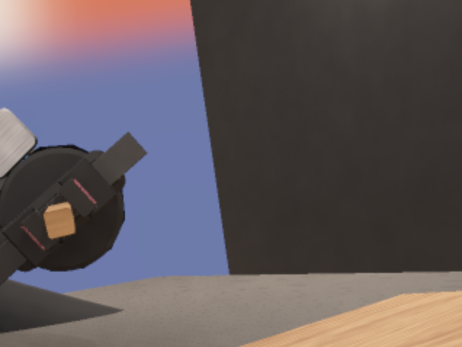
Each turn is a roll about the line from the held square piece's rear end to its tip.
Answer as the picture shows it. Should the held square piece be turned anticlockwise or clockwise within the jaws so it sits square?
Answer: Anticlockwise
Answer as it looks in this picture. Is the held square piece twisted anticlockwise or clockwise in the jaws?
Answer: Clockwise
